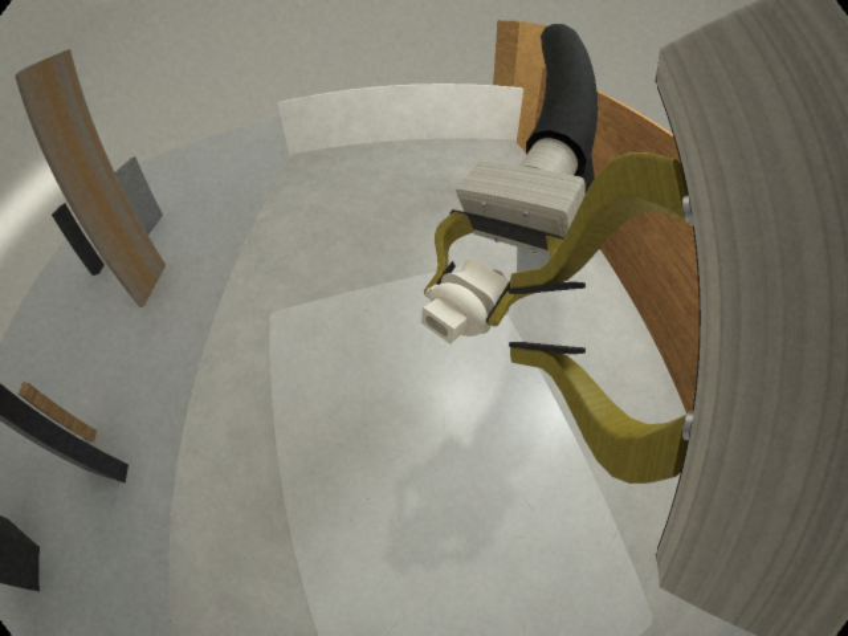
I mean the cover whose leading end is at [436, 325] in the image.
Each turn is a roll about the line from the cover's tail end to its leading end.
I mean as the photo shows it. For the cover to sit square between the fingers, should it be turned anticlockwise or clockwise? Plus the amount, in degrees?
Anticlockwise, 13°
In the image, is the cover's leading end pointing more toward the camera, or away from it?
Toward
